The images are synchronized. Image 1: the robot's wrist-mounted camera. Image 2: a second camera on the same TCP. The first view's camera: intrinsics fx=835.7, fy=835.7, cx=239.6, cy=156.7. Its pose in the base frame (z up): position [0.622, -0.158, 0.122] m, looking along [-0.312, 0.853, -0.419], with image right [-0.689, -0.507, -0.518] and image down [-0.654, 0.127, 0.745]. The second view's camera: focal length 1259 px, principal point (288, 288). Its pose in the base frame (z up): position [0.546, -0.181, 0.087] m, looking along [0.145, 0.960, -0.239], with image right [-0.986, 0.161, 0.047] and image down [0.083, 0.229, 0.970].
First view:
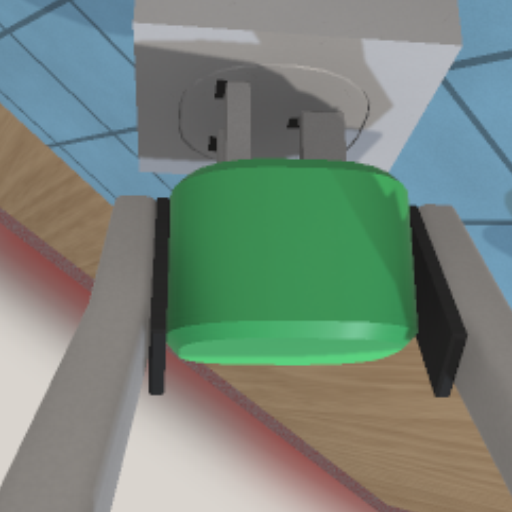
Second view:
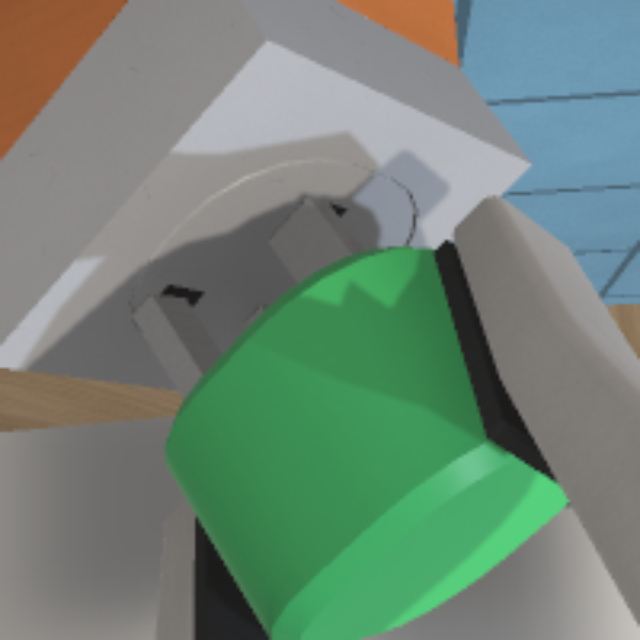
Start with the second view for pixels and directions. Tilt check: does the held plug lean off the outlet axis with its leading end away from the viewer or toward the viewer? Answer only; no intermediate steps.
toward
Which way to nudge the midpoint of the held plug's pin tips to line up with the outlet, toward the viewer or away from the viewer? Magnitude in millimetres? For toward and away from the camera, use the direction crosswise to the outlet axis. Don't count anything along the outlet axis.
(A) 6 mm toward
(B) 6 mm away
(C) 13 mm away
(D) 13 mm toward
B
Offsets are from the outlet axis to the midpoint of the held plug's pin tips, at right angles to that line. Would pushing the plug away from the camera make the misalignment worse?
No
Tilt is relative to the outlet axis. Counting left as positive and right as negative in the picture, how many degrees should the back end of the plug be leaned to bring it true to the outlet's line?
5°
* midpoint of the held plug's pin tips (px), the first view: (282, 112)
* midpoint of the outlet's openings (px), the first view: (271, 121)
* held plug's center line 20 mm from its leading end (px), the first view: (284, 215)
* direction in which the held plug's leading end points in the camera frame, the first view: [0.00, -0.94, 0.34]
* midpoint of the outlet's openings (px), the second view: (279, 265)
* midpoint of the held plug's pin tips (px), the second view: (258, 259)
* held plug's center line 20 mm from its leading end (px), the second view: (342, 379)
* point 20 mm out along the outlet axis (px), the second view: (348, 384)
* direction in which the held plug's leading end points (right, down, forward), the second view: [-0.52, -0.73, 0.44]
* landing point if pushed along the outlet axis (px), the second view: (253, 251)
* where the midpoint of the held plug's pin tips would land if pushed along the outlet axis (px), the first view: (282, 106)
